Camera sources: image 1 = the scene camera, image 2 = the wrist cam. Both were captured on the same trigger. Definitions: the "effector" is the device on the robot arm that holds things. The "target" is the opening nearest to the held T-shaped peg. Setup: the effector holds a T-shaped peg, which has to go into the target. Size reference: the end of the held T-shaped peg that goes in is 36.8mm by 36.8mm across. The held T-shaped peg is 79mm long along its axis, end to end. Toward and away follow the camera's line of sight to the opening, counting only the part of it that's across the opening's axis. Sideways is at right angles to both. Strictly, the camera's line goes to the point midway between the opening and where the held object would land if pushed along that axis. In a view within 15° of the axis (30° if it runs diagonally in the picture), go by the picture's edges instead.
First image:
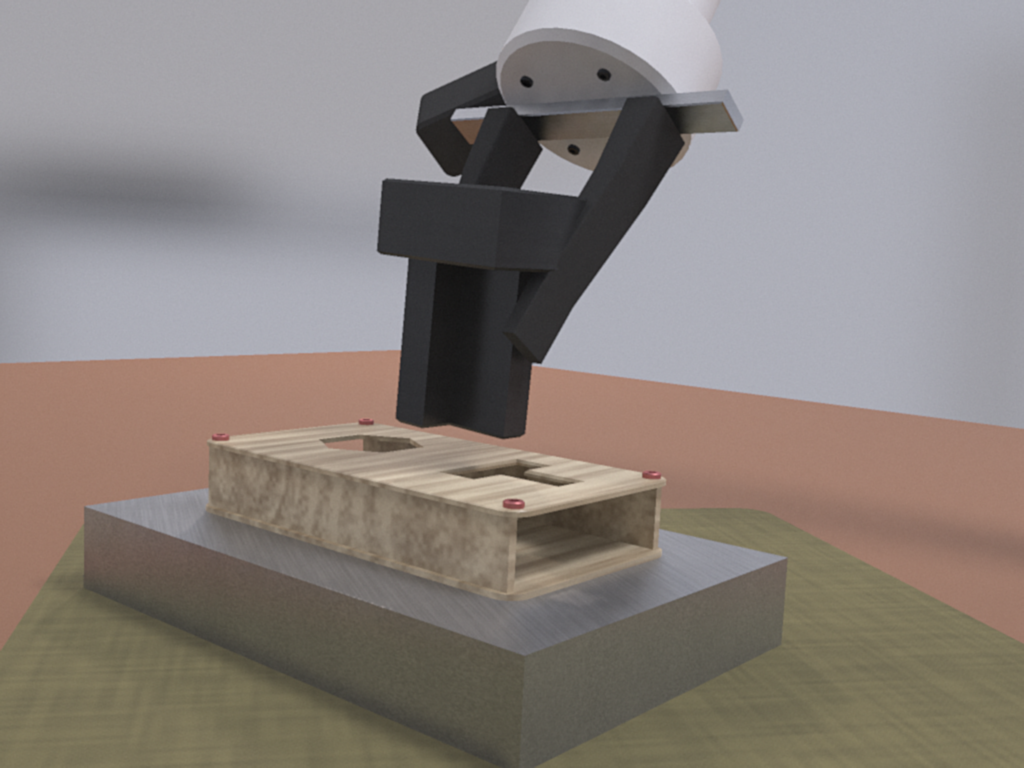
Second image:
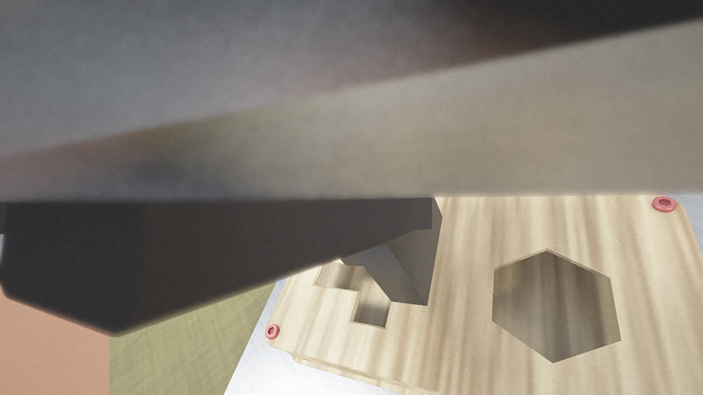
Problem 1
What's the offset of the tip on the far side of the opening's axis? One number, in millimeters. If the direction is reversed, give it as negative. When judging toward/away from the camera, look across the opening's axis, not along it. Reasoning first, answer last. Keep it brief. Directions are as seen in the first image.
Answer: The first image: tip at (472, 428), opening at (523, 474)
The second image: tip at (390, 257), opening at (354, 276)
Let g be the gap along the axis, d the offset away from the first image's camera, and s the offset to the right in the first image
s ≈ -17.6 mm
In the first image it looks 14.5 mm out along the axis: 0.98 g + 0.19 d = 14.5
In the second image it looks -2.8 mm out along the axis: 0.59 g - 0.8 d + 0.14 s = -2.8
Solving: g = 12.9 mm, d = 9.9 mm
Answer: 9.9
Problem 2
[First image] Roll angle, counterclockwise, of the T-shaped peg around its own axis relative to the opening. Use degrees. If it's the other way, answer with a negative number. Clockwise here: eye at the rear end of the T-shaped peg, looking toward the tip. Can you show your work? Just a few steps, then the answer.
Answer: Across its tip, its midline runs from (436, 418) to (511, 438)
Matched to the opening, that would run from (436, 418) to (511, 438)
So it's rolled about 0°
Answer: 0
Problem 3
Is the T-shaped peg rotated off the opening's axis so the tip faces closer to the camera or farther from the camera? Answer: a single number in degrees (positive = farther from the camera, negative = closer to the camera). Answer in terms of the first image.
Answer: 2
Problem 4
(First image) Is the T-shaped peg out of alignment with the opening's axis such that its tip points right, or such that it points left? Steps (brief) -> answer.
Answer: Tip at (472, 428)
50 mm back along its center line: (486, 279)
If it were straight, that would be at (478, 278)
The difference has a component of 7.6 px right
At about 3.03 px/mm, that's 7.6 / 3.03 = 2.5 mm
Its rear end leans asin(2.5 / 50) = 3° that way, so its tip points left
Answer: Left
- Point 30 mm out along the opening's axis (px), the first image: (528, 383)
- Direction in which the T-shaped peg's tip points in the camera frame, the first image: [-0.10, 0.98, 0.15]
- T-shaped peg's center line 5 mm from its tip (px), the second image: (385, 250)
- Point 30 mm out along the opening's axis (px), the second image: (326, 238)
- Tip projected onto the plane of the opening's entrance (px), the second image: (399, 272)
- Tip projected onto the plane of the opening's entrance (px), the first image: (471, 466)
